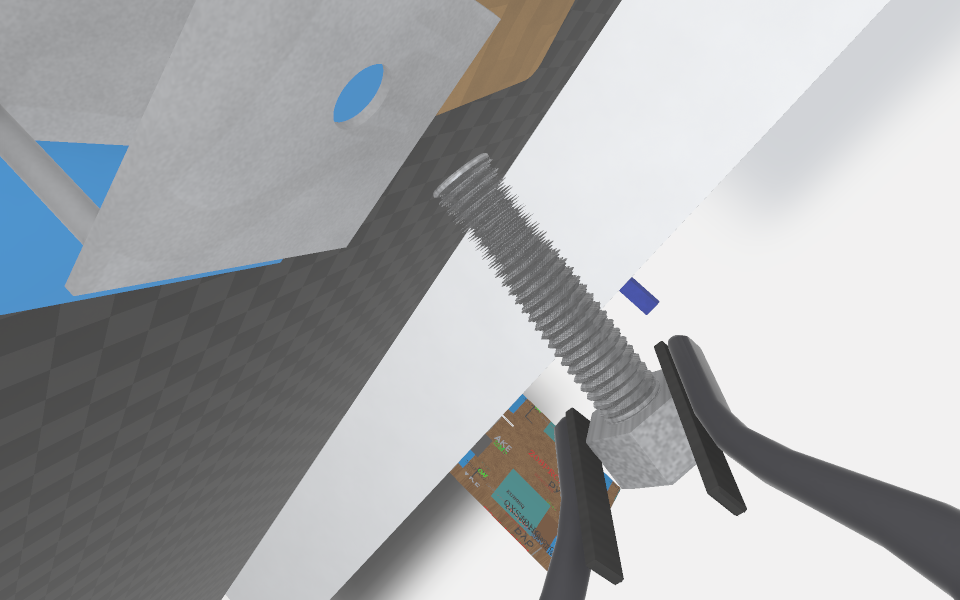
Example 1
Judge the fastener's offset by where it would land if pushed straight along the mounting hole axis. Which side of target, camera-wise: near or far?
Far.

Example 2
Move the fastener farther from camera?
No

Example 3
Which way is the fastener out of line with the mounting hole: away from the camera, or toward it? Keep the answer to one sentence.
It is out of line away from the camera.

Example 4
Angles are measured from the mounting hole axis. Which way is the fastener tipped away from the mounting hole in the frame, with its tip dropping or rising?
rising

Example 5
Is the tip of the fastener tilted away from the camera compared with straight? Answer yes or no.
no

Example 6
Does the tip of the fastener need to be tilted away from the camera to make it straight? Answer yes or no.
yes

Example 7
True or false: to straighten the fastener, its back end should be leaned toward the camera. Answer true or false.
true
